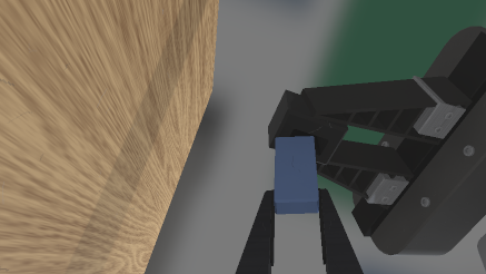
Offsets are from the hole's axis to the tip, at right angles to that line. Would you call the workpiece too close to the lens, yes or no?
Yes
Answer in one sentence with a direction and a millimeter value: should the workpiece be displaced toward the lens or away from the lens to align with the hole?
It should be displaced 1.6 mm away from the lens.
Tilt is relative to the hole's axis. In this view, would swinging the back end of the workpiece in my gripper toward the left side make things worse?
Yes
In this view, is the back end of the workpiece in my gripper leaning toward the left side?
Yes
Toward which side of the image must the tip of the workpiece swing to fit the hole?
Left
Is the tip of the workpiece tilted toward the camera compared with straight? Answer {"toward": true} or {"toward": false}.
{"toward": true}
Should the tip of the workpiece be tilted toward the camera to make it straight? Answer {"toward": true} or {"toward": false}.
{"toward": false}
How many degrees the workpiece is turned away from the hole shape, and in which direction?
26° counterclockwise
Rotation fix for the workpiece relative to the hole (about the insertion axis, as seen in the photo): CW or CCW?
CW
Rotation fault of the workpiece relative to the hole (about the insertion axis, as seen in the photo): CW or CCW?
CCW
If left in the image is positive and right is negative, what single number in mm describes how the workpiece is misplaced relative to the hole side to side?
+5.1 mm
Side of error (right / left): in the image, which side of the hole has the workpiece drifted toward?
Left
